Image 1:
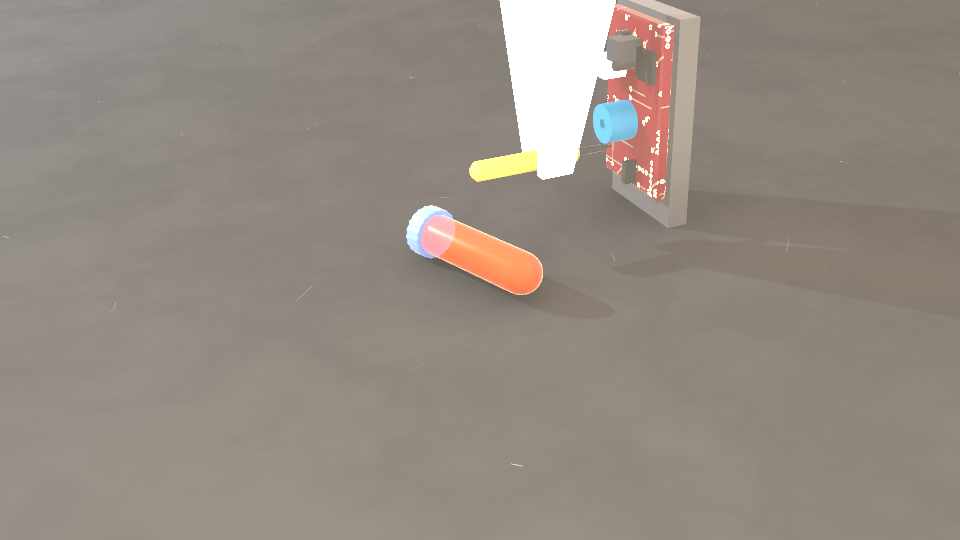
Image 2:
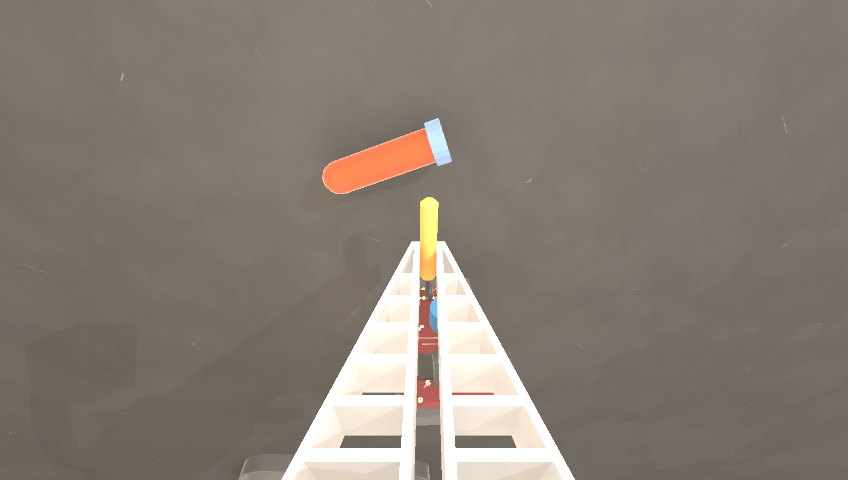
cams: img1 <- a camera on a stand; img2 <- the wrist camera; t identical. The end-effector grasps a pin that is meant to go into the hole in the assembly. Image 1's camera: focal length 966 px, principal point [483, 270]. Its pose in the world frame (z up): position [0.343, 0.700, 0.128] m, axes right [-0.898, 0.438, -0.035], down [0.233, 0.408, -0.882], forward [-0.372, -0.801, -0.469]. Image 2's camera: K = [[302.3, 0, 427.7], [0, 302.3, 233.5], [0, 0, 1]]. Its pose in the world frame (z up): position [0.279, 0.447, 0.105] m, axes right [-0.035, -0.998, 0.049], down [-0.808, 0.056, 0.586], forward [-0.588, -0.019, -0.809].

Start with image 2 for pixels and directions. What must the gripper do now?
Move the pin 8.0 mm right and 4.2 mm toward the camera. Then slide it straight in.
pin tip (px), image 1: [611, 145]
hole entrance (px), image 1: [602, 124]
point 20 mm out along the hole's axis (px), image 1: [548, 133]
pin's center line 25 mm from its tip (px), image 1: [543, 158]
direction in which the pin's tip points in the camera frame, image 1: [0.92, -0.21, 0.33]
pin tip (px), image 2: [427, 298]
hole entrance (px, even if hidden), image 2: [445, 307]
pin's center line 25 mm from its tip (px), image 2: [428, 255]
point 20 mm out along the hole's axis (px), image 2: [448, 273]
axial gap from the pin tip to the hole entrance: 0.5 mm
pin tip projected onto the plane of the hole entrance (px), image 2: [427, 299]
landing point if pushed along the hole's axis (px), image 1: [612, 145]

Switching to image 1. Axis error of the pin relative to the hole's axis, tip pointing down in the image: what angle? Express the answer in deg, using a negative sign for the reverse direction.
0

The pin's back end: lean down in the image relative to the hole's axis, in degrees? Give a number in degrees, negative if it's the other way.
0
